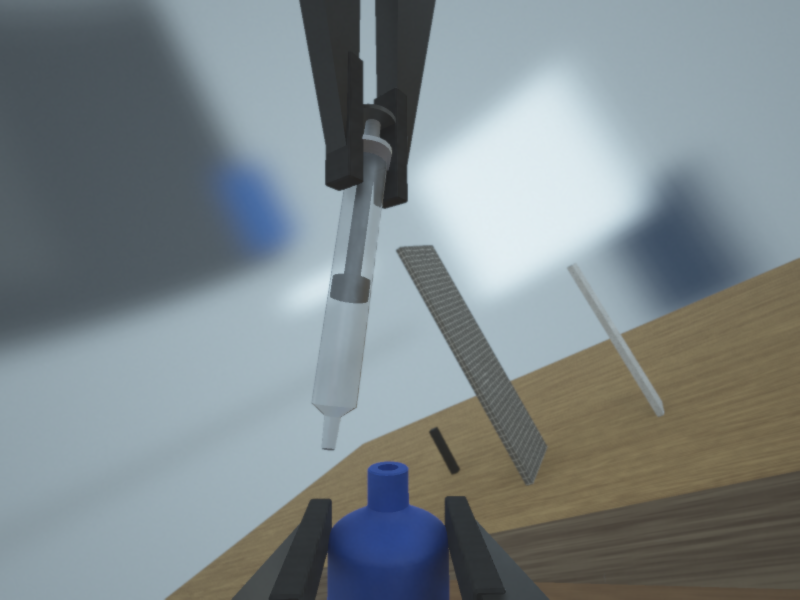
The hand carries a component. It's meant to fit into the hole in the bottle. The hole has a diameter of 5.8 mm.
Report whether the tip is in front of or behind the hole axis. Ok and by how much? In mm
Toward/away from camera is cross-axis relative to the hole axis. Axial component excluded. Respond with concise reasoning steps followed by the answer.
Tip at (328, 449), hole at (388, 467)
Gap along the axis ≈ 5.7 mm
Pushed straight in, it lands at (327, 470)
Its miss has a component of 0.7 px toward the viewer
Scale that way ≈ 1.17 px/mm
Offset = 0.7 / 1.17 = 0.6 mm
Final answer: 0.6 mm in front
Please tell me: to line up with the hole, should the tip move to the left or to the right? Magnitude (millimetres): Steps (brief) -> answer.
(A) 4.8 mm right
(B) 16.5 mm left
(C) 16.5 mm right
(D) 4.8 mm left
Tip at (328, 449), hole at (388, 467)
Gap along the axis ≈ 5.7 mm
Pushed straight in, it lands at (327, 470)
Its miss has a component of 60.3 px to the left
Scale that way ≈ 3.66 px/mm
Offset = 60.3 / 3.66 = 16.5 mm
Final answer: C
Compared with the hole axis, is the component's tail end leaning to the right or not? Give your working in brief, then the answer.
Tip at (328, 449)
50 mm back along its center line: (352, 275)
If it were straight, that would be at (329, 268)
The difference has a component of 21.6 px to the right
At about 3.44 px/mm, that's 21.6 / 3.44 = 6.3 mm
Its tail end leans asin(6.3 / 50) = 7° that way, so its tip points to the left
Final answer: Yes
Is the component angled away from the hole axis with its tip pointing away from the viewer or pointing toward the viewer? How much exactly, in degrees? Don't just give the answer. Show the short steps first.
If it were straight, the component would be seen about 75° from end-on
It's seen about 82° from end-on
Its tail end leans 82 - 75 = 7° away from the viewer, so its tip points toward the viewer
Final answer: 7 degrees toward
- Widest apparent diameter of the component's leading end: 14 px
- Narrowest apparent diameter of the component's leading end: 2 px
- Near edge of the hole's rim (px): (388, 470)
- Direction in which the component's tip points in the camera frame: [-0.10, 0.97, -0.23]
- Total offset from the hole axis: 16.5 mm
